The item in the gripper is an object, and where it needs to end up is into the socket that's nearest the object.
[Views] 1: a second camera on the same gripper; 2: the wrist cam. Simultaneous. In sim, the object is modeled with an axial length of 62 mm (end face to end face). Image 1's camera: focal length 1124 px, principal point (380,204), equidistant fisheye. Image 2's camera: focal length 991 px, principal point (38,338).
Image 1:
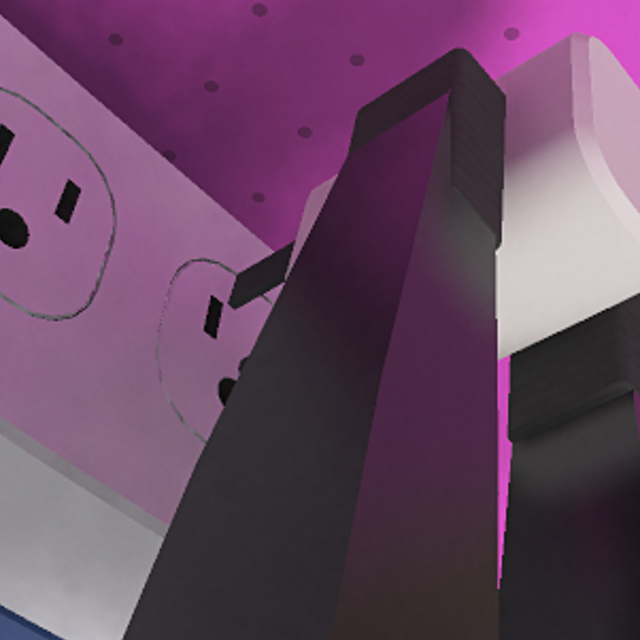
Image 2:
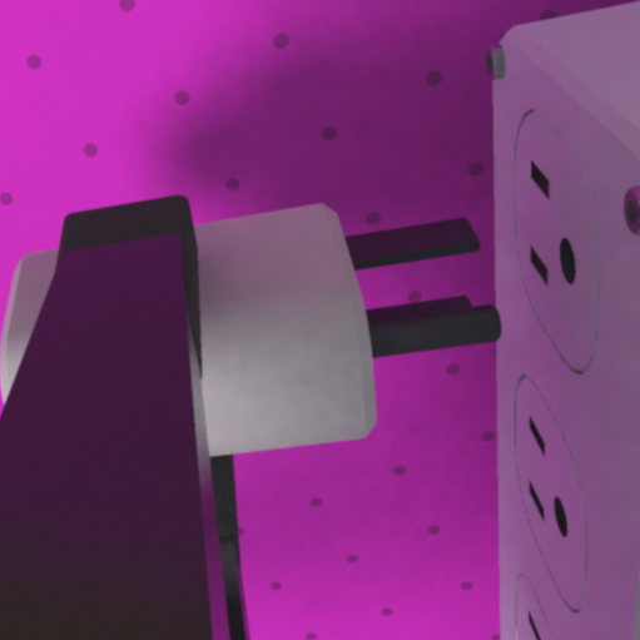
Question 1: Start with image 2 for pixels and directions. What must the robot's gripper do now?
Turn the object 5° counterclockwise, as seen from its tail end. Shift the object 5.8 mm up in the image and 1.0 mm away from the camera. Then slide it straight in.
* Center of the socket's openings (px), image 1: (237,365)
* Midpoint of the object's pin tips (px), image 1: (256,345)
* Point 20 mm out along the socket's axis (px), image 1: (337,313)
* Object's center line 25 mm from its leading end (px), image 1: (393,272)
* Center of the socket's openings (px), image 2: (551,240)
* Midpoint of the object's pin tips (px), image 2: (484,295)
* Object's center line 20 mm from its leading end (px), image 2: (325,318)
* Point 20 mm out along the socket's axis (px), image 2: (389,265)
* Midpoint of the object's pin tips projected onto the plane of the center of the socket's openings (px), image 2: (560,284)
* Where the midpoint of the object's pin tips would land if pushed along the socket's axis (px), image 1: (212,368)
